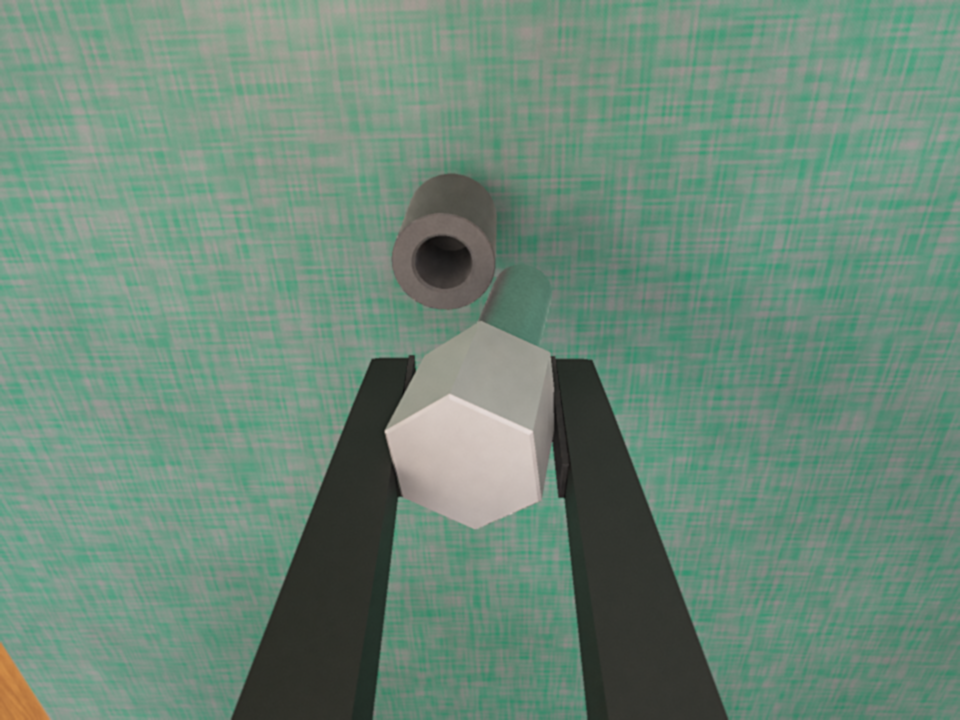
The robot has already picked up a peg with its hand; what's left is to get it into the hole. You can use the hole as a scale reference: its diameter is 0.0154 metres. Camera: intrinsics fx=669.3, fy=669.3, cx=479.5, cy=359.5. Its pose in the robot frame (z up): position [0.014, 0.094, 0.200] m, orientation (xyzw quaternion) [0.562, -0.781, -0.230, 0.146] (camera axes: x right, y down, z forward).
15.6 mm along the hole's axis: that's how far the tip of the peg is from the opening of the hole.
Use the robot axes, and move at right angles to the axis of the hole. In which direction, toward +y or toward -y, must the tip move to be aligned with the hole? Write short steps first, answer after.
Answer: Move to the right ≈ -20.7 mm, along [-0.38, -0.92, 0.00]
Move away from the viewer ≈ 0.8 mm, along [-0.92, 0.38, 0.00]
y: -20.7 × -0.92 + 0.8 × 0.38 = 19.3 mm
=> +y
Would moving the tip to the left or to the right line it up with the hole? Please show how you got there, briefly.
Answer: Tip at [522, 292], hole at [443, 264]
Gap along the axis ≈ 15.6 mm
Pushed straight in, it lands at [521, 266]
Its miss has a component of 77.8 px to the right
Scale that way ≈ 3.77 px/mm
Offset = 77.8 / 3.77 = 20.6 mm
=> Left
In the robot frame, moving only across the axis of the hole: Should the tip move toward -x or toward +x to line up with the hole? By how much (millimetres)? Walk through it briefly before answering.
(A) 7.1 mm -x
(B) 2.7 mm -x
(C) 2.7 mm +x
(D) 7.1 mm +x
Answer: Move to the right ≈ -20.7 mm, along [-0.38, -0.92, 0.00]
Move away from the viewer ≈ 0.8 mm, along [-0.92, 0.38, 0.00]
x: -20.7 × -0.38 + 0.8 × -0.92 = 7.1 mm
=> D
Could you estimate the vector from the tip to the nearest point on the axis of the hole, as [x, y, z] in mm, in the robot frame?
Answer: [7.2, 19.4, 0.0]
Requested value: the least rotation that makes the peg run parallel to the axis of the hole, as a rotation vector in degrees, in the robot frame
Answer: [9, -4, 0]
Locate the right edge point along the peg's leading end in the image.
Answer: [551, 296]
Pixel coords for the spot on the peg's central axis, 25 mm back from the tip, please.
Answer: [505, 341]
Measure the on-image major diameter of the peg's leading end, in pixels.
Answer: 59 px
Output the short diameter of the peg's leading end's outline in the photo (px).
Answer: 53 px
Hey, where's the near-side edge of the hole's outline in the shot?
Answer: [444, 236]
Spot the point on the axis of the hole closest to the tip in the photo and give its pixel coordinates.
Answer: [438, 289]
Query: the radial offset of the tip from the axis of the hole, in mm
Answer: 20.7 mm
